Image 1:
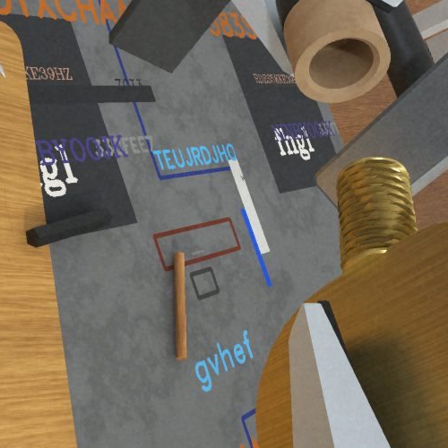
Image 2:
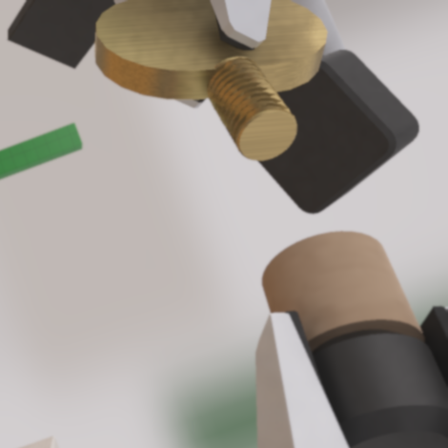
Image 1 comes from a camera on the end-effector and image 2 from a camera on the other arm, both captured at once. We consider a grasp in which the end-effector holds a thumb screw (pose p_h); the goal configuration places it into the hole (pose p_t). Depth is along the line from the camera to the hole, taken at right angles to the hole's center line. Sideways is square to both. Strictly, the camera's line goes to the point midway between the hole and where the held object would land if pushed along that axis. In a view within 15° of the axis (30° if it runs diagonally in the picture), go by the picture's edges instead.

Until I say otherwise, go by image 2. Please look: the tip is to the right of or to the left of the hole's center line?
left
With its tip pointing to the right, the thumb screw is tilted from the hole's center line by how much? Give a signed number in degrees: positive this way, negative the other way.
8
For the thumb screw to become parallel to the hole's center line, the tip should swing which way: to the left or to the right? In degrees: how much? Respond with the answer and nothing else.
8 degrees left
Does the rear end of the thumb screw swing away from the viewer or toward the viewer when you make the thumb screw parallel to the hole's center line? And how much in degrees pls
4 degrees toward
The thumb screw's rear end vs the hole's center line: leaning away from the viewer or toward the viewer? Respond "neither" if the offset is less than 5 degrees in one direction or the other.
neither
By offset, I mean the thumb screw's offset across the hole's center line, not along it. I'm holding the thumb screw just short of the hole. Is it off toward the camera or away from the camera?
It's off away from the camera.
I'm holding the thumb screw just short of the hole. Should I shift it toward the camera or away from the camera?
I should shift it toward the camera.
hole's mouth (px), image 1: [341, 67]
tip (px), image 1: [372, 179]
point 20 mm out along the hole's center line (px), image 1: [368, 145]
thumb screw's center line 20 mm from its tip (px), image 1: [383, 290]
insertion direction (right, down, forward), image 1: [0.06, -0.75, 0.65]
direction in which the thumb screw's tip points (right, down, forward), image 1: [0.21, -0.75, 0.62]
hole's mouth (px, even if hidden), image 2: [322, 270]
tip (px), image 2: [267, 137]
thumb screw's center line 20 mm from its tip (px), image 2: [227, 73]
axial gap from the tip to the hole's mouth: 29.0 mm
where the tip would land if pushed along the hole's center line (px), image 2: [321, 282]
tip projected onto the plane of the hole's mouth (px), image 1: [333, 59]
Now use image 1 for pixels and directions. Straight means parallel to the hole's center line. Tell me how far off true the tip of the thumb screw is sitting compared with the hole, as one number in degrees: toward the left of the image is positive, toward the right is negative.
-8°
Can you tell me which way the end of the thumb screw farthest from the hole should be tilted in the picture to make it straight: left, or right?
Right
